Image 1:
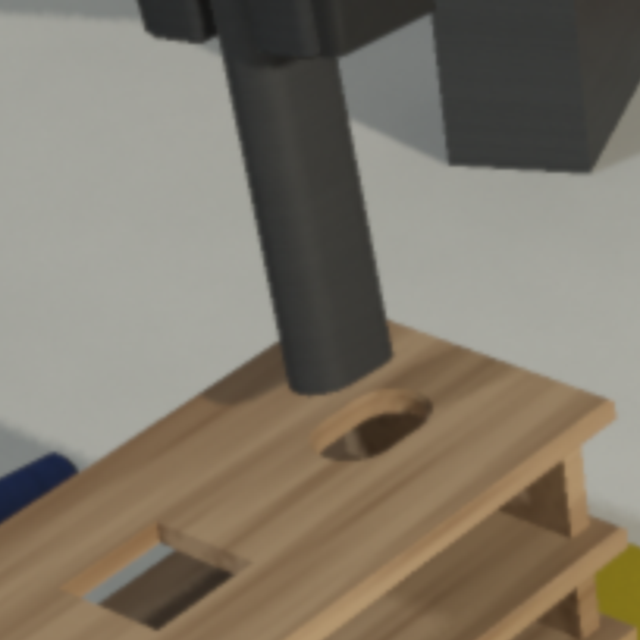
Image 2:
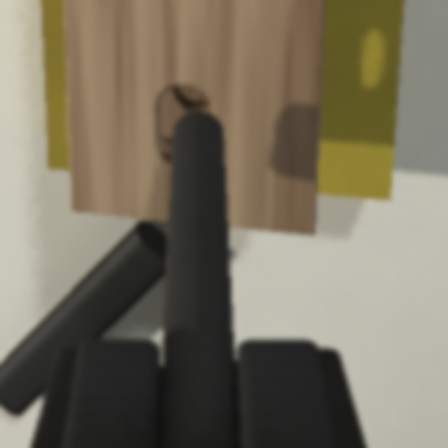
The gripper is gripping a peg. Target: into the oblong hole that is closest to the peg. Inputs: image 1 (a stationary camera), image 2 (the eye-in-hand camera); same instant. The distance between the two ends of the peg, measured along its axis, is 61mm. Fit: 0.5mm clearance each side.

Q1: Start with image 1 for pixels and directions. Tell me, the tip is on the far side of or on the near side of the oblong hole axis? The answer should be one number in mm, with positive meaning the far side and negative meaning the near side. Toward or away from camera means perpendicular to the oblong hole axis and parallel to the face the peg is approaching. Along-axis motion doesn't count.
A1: +1.9

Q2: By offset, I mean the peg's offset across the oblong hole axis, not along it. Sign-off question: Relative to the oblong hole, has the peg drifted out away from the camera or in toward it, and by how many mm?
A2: Out away from the camera, 1.9 mm

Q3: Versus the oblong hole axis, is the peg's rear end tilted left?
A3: Yes

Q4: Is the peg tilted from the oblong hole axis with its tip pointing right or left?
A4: Right

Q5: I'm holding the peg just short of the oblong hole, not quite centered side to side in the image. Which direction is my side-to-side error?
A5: Leftward.
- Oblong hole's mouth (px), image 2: (184, 127)
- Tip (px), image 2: (198, 148)
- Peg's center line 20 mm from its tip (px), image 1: (306, 193)
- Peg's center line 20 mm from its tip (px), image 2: (198, 252)
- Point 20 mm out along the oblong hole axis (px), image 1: (350, 260)

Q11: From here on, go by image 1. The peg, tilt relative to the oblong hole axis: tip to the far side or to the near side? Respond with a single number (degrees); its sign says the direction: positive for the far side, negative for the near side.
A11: -8.4

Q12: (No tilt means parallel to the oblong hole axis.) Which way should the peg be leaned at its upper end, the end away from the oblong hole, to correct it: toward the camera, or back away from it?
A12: Toward the camera
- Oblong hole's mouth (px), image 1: (371, 424)
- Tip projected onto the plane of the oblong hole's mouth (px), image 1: (347, 418)
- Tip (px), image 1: (341, 370)
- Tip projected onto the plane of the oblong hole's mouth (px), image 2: (204, 126)
